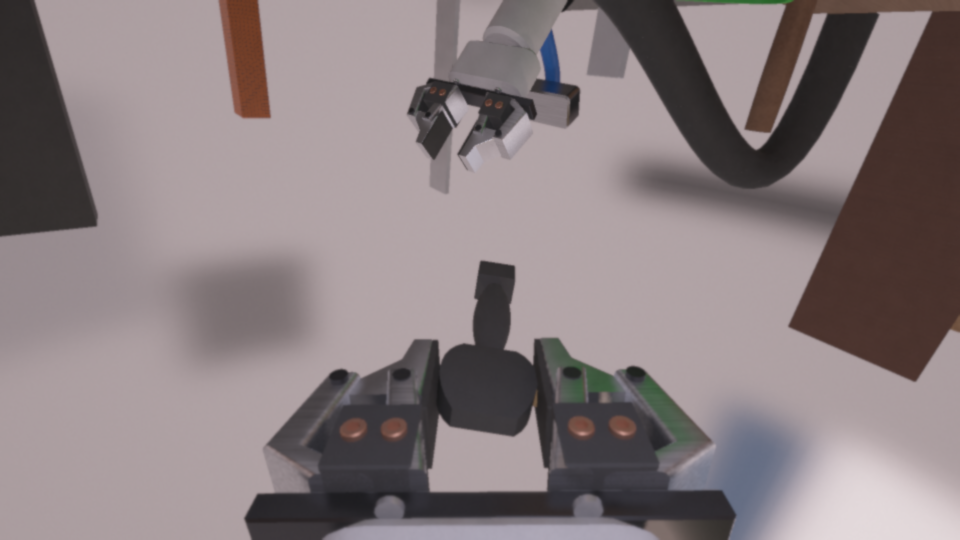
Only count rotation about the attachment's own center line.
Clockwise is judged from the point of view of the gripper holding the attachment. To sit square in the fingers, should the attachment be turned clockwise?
no
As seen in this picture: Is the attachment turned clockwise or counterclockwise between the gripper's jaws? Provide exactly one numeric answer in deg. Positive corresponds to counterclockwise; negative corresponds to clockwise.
-9
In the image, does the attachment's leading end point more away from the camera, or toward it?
away
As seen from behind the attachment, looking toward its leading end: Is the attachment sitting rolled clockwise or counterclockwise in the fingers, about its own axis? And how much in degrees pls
clockwise, 9 degrees
